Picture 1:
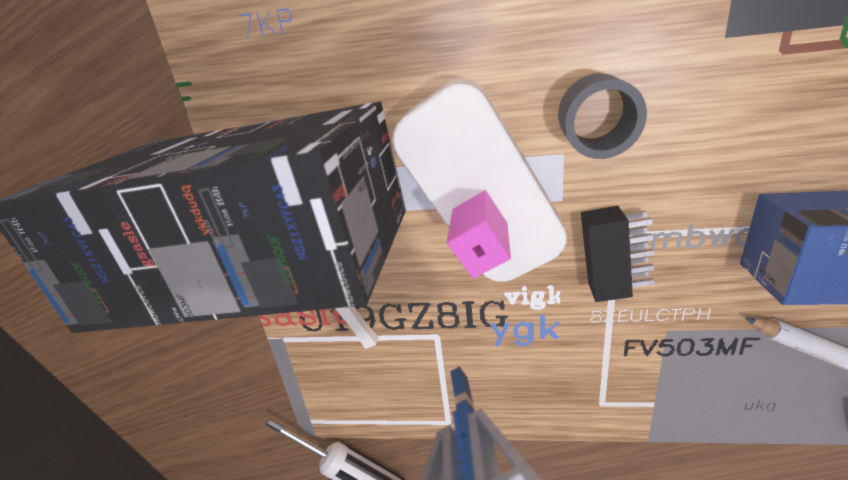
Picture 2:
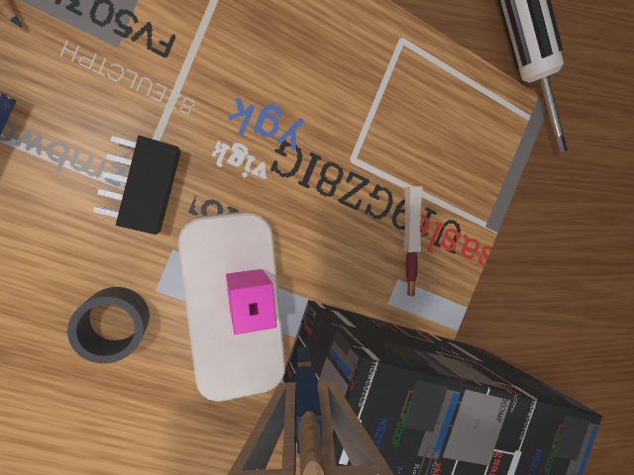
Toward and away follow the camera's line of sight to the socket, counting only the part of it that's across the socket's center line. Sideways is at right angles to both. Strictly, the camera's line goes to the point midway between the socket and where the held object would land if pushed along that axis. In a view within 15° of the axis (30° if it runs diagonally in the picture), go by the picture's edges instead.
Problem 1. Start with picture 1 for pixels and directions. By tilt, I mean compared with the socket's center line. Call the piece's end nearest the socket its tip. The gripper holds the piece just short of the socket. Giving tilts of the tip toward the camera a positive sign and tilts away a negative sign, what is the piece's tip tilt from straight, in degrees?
-5°
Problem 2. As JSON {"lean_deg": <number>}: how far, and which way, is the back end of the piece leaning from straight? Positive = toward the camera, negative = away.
{"lean_deg": 5}
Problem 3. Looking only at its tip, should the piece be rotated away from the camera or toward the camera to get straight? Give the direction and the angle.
Toward the camera, 5°
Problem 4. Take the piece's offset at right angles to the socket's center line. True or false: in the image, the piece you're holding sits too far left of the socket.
True
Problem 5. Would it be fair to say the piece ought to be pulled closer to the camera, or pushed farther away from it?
pulled
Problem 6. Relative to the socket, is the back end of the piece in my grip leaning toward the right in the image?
Yes
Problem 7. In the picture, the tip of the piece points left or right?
left
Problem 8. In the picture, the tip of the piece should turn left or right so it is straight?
right
